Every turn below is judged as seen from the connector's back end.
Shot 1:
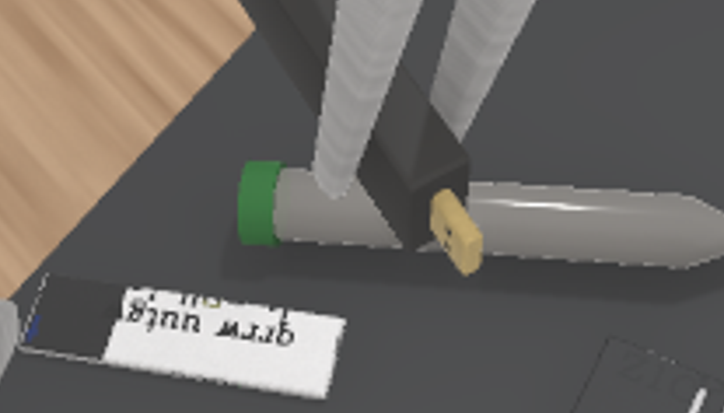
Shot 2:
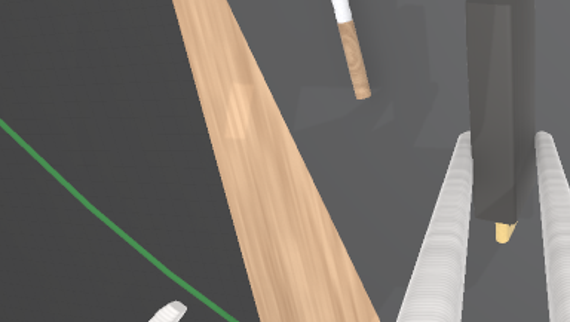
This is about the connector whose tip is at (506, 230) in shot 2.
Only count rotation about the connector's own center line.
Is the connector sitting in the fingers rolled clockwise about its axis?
Yes
